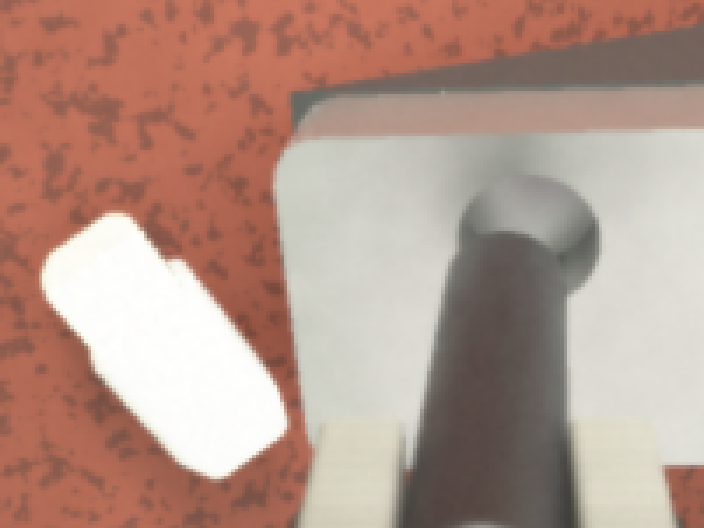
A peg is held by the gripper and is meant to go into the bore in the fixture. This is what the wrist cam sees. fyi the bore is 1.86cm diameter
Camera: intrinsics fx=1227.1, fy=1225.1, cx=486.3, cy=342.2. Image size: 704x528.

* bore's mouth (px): (528, 243)
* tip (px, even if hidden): (506, 279)
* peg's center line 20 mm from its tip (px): (499, 358)
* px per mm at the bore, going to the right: 7.8
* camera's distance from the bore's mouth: 15.9 cm
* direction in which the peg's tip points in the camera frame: [0.05, -0.47, 0.88]
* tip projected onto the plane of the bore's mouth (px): (508, 250)
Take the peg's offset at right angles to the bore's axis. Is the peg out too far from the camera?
Yes
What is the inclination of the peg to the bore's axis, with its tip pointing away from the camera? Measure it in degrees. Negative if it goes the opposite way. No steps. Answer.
0
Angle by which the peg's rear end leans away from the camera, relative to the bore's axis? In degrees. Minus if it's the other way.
0
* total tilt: 0°
